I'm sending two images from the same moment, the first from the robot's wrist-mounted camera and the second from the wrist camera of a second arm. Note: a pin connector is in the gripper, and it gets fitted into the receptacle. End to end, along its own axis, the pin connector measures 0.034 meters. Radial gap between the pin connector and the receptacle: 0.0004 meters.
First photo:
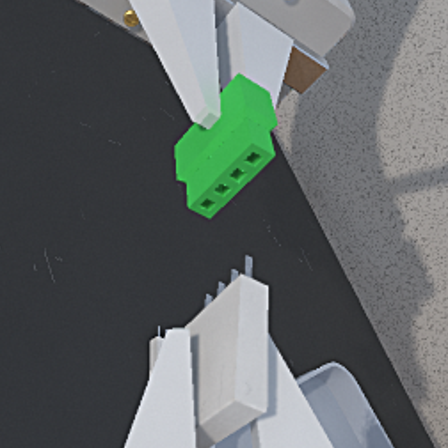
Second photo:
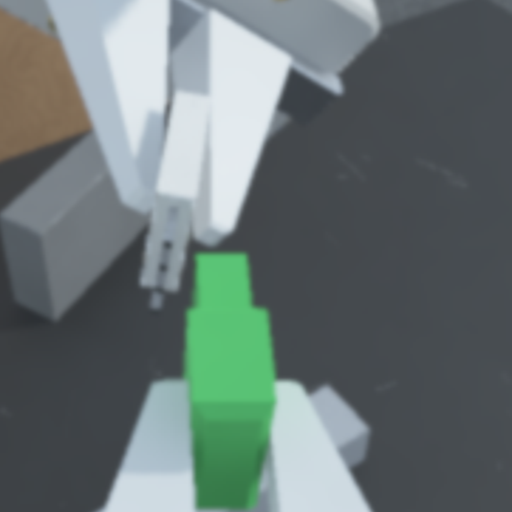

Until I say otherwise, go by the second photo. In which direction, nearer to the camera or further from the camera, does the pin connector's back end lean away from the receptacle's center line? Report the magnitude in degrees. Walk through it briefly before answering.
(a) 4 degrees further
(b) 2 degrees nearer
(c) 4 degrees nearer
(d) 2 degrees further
Tip at (161, 279)
30 mm back along its center line: (181, 156)
If it were straight, that would be at (157, 147)
The difference has a component of 9.2 px further from the camera
At about 4.21 px/mm, that's 9.2 / 4.21 = 2.2 mm
Its back end leans asin(2.2 / 30) = 4° that way, so its tip points nearer to the camera
Final answer: a

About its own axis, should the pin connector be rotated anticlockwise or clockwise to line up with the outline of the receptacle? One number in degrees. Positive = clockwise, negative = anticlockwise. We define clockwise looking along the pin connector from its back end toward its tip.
6

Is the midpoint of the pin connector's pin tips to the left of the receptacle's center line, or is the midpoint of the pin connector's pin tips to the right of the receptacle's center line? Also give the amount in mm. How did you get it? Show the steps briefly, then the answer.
Tip at (161, 279), receptacle at (216, 306)
Gap along the axis ≈ 14.7 mm
Pushed straight in, it lands at (162, 357)
Its miss has a component of 55.5 px to the left
Scale that way ≈ 7.25 px/mm
Offset = 55.5 / 7.25 = 7.7 mm
Final answer: left, 7.7 mm

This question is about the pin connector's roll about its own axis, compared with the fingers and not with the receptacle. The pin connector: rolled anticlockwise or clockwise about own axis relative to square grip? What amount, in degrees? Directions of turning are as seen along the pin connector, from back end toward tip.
clockwise, 29 degrees

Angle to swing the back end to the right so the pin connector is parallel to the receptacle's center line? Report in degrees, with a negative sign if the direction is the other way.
-8

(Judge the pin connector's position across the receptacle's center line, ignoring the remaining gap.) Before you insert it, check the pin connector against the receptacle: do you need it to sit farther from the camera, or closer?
Closer

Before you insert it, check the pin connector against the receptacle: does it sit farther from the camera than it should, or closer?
Farther

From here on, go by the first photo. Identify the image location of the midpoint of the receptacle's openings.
(229, 183)

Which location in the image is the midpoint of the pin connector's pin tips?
(226, 278)

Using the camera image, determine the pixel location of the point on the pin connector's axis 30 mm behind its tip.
(216, 406)

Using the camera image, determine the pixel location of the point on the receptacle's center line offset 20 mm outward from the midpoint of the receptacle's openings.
(240, 253)

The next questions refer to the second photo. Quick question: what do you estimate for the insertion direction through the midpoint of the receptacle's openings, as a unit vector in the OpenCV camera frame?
[-0.03, 0.74, -0.67]

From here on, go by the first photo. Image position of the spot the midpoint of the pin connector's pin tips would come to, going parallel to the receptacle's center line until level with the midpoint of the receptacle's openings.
(220, 228)

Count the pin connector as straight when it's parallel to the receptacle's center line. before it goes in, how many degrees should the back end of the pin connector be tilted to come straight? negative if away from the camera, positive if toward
-3°
